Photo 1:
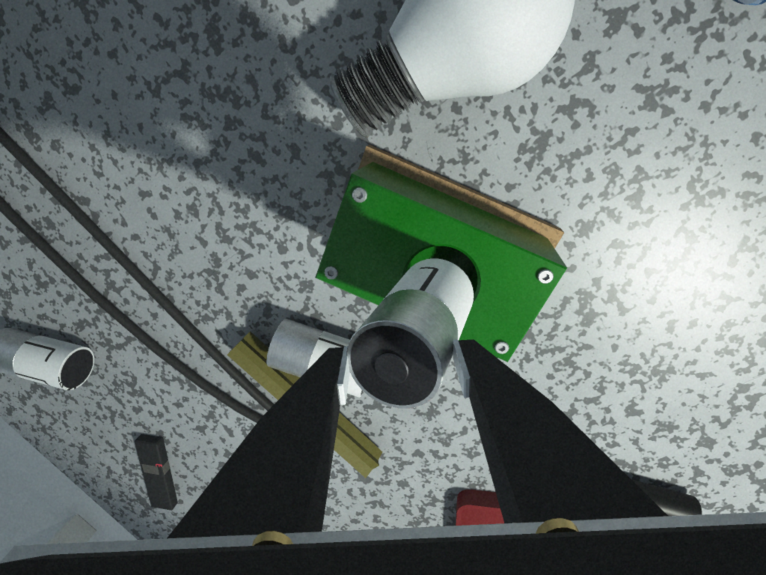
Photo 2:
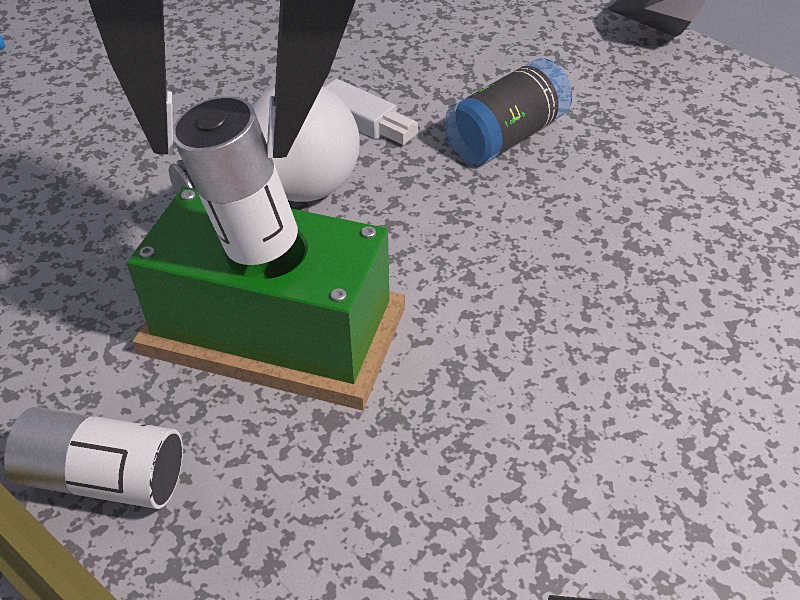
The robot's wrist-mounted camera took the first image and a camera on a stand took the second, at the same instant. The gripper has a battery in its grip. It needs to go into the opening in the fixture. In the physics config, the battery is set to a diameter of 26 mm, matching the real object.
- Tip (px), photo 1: (436,293)
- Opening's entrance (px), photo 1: (440,281)
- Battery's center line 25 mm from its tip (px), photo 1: (418,324)
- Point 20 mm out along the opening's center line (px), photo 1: (437,303)
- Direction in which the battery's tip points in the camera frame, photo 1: [0.33, -0.38, 0.86]
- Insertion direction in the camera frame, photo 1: [0.17, -0.38, 0.91]
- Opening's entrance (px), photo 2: (266,249)
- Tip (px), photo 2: (261,237)
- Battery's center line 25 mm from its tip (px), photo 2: (238,183)
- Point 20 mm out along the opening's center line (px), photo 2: (259,206)
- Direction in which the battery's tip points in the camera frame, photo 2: [0.17, 0.64, 0.75]
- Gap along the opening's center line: 7.2 mm
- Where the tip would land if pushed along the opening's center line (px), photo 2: (263,252)
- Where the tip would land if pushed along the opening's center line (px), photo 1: (437,285)
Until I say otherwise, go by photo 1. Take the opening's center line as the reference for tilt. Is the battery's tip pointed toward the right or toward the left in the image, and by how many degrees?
Toward the right, 10°
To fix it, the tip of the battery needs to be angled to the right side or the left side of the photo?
It needs to be angled to the left side.
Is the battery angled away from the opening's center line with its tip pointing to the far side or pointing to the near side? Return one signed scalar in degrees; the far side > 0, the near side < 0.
-2
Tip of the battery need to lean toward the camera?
No
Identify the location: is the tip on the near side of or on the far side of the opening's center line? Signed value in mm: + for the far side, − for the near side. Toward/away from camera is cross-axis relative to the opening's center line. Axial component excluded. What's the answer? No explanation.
1.7
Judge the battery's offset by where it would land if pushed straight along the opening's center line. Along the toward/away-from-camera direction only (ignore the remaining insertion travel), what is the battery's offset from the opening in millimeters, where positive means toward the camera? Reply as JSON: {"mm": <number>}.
{"mm": -1.7}
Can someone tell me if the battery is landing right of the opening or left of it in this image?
It's landing left of it.
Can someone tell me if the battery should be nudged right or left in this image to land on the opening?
It should be nudged right.
